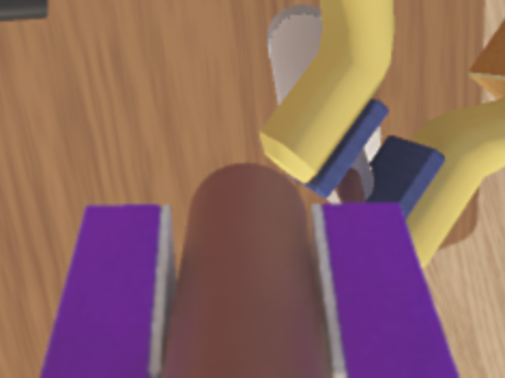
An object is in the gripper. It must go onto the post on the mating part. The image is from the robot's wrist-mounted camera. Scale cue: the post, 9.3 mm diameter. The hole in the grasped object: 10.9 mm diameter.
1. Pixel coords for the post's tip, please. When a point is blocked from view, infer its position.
[358, 217]
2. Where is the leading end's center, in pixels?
[247, 219]
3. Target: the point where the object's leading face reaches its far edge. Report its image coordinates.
[259, 275]
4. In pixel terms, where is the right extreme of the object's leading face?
[306, 210]
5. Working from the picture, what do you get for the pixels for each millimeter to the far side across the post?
6.8
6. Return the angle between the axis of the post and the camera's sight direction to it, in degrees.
29 degrees
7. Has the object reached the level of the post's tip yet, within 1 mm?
no
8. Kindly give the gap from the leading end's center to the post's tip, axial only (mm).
25 mm
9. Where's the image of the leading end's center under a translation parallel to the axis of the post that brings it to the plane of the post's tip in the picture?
[243, 128]
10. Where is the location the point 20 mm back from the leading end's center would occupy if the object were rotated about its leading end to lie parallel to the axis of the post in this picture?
[253, 337]
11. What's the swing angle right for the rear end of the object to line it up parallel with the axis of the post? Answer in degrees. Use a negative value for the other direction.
2
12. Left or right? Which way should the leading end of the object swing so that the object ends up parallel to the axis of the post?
left
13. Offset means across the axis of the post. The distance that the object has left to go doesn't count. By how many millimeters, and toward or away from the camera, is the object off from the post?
16 mm toward the camera.
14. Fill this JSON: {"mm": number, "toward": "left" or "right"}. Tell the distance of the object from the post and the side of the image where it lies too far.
{"mm": 13, "toward": "left"}
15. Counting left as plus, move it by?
-13 mm
